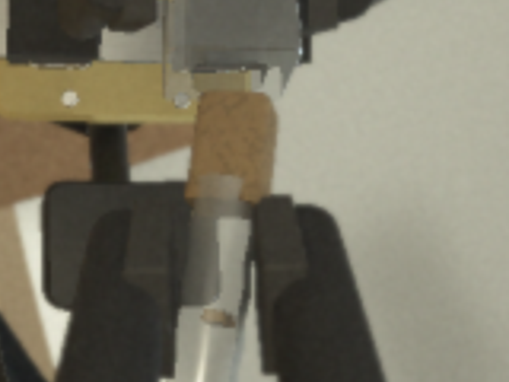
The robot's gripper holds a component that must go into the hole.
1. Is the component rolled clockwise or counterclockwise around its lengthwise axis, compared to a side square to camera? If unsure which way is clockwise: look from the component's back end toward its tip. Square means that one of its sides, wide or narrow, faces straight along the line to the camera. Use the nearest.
counterclockwise
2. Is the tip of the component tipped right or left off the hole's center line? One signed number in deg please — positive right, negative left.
9
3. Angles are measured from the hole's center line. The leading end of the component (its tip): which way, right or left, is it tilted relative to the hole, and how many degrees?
Right, 9°
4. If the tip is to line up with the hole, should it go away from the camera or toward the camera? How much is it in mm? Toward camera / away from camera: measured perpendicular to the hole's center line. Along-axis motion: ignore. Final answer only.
away, 1 mm
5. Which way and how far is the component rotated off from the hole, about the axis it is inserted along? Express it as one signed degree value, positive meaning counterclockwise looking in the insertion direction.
+19°
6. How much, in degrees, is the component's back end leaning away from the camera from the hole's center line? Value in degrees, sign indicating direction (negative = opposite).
0
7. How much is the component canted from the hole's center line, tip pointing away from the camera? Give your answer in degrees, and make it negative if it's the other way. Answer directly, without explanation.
0
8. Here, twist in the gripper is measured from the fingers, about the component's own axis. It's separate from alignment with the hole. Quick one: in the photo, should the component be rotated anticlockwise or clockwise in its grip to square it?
It should be rotated clockwise in its grip.
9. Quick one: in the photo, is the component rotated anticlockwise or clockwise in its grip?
It's rotated anticlockwise in its grip.
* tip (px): [240, 105]
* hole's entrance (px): [228, 77]
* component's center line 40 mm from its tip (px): [204, 374]
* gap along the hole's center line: 5 mm
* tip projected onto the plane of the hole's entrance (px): [238, 74]
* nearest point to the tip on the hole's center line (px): [230, 108]
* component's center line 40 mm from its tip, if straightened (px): [251, 376]
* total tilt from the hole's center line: 9°
